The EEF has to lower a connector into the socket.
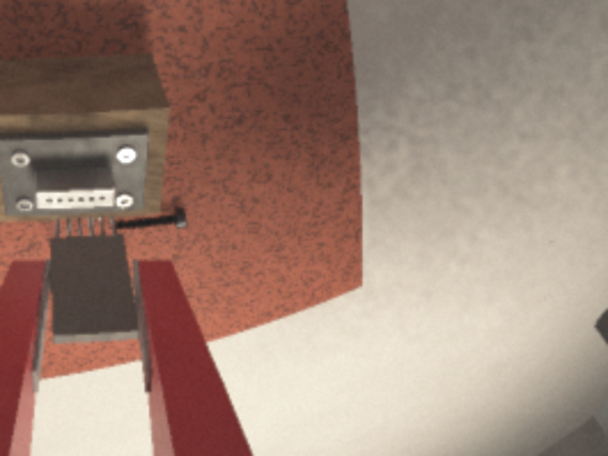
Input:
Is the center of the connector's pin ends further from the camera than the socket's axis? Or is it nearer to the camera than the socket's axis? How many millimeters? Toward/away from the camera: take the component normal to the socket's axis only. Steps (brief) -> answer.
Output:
Tip at (84, 218), socket at (75, 199)
Gap along the axis ≈ 7.7 mm
Pushed straight in, it lands at (82, 196)
Its miss has a component of 3.2 px nearer to the camera
Scale that way ≈ 2.79 px/mm
Offset = 3.2 / 2.79 = 1.1 mm
So: 1.1 mm nearer
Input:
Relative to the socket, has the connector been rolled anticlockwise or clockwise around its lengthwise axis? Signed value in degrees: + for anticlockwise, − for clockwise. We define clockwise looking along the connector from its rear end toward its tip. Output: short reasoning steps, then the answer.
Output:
Across its tip, its midline runs from (55, 219) to (113, 217)
Matched to the socket, that would run from (55, 219) to (113, 217)
So it's rolled about 0°
So: 0
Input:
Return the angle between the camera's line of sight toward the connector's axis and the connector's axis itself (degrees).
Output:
46
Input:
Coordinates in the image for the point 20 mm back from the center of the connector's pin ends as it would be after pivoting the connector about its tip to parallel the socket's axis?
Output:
(91, 285)
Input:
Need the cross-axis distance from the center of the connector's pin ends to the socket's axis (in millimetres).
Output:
2.0
